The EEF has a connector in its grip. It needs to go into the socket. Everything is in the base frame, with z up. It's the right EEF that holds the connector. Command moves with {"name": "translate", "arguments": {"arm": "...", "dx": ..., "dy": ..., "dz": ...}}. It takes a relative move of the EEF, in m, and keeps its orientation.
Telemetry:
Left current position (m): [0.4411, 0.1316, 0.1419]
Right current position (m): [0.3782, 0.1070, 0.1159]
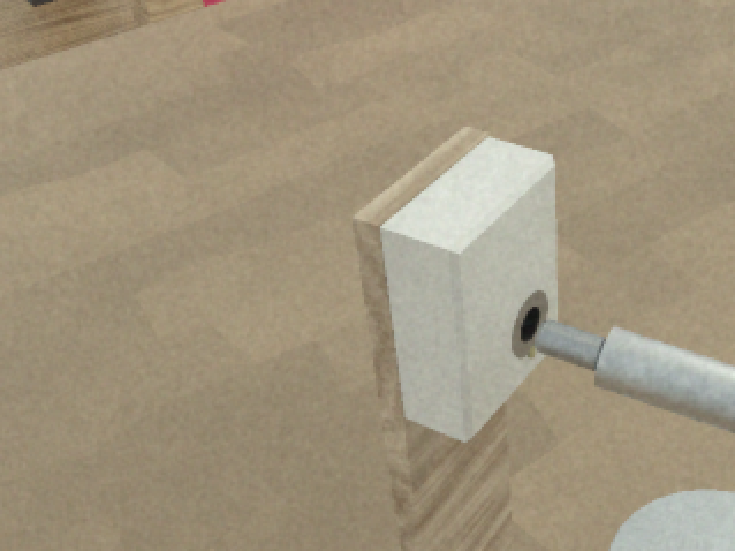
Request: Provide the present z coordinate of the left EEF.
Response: 0.1419
